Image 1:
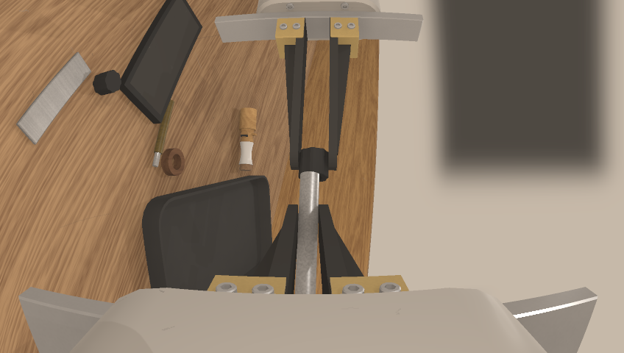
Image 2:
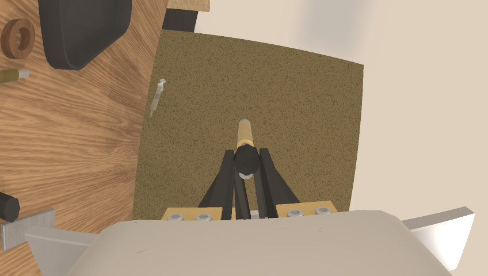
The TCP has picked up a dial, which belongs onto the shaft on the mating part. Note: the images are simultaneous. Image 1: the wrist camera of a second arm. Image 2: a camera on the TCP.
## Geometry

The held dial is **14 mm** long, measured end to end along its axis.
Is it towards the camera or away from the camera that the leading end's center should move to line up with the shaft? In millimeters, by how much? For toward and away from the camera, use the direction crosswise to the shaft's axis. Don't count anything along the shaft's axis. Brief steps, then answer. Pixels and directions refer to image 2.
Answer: Image 2: leading end at (246, 155), shaft at (246, 172)
Image 1: leading end at (313, 177), shaft at (309, 174)
Let g be the gap along the axis, d the offset away from image 2's camera, and s the offset to the right in image 2
s ≈ 0.8 mm
In image 2 it looks -10.3 mm out along the axis: 0.35 g + 0.94 d - 0.01 s = -10.3
In image 1 it looks -1.6 mm out along the axis: 0.94 g + 0.34 d + 0.03 s = -1.6
Solving: g = 2.6 mm, d = -11.9 mm
Answer: Away, 11.9 mm
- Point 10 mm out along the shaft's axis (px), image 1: (310, 155)
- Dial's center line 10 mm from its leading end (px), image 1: (314, 159)
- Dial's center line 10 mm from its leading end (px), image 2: (247, 161)
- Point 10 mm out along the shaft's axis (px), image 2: (246, 178)
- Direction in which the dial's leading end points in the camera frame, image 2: [0.01, -0.22, 0.98]
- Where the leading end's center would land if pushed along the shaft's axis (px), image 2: (246, 154)
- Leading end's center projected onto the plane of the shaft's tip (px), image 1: (313, 182)
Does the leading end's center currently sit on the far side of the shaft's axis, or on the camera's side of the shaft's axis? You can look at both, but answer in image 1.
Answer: Far side
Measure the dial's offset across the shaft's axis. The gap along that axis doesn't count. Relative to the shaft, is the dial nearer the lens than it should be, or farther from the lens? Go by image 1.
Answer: Farther
